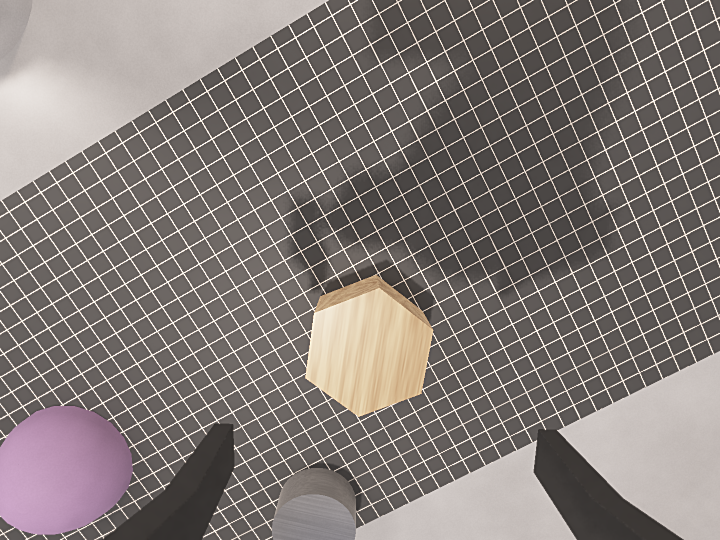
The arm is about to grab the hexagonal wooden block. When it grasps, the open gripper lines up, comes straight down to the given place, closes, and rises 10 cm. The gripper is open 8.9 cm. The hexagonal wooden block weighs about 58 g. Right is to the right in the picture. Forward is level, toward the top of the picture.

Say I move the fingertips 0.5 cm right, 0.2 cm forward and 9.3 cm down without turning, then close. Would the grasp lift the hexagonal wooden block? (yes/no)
yes

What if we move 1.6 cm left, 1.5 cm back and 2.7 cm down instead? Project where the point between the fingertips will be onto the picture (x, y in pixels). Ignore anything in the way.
(335, 441)

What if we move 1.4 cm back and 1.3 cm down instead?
(382, 462)
